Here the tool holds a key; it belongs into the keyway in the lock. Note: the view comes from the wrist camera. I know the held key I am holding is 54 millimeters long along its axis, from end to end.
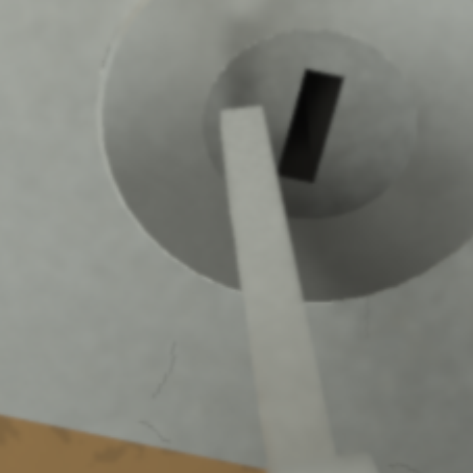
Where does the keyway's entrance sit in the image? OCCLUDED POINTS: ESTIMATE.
(309, 126)

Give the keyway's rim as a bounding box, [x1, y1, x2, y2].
[275, 67, 345, 183]

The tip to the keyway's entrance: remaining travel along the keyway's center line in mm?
3.2 mm

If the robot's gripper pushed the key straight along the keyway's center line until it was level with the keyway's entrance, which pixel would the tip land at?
(241, 111)

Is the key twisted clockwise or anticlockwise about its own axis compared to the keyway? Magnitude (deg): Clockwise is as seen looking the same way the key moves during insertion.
18 degrees anticlockwise

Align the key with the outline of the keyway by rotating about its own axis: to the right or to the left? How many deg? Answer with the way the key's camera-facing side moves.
18 degrees right

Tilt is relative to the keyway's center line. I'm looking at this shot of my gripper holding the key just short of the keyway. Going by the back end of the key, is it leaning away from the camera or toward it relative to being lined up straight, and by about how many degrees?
Away from the camera, 3°

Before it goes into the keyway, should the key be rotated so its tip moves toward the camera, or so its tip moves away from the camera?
It should be rotated so its tip moves away from the camera.

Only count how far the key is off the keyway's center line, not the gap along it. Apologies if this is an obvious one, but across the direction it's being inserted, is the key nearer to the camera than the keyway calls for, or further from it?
nearer

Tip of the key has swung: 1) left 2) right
1

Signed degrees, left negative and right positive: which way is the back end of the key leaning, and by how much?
+5°
